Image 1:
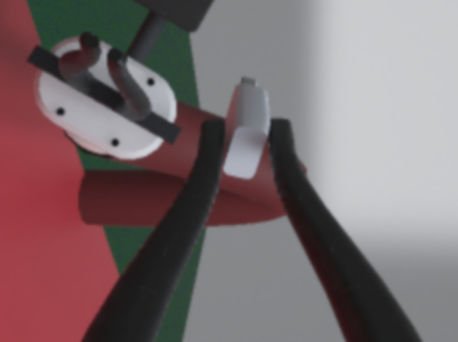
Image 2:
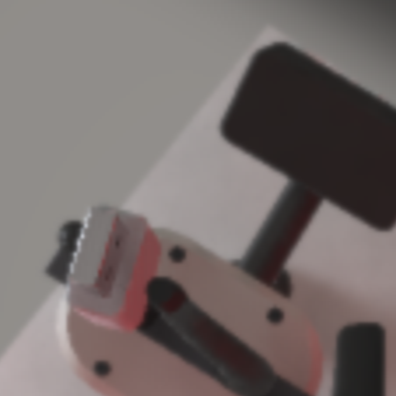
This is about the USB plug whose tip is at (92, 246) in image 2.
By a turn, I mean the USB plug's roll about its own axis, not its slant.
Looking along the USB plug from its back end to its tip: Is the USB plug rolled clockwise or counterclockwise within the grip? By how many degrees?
16° clockwise

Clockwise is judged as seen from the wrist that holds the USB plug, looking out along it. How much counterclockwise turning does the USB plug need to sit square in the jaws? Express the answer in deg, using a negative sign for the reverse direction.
+16

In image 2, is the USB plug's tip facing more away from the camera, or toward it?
Toward

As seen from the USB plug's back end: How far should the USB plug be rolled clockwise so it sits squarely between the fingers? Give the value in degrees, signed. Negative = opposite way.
-16

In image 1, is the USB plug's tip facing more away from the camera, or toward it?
Away
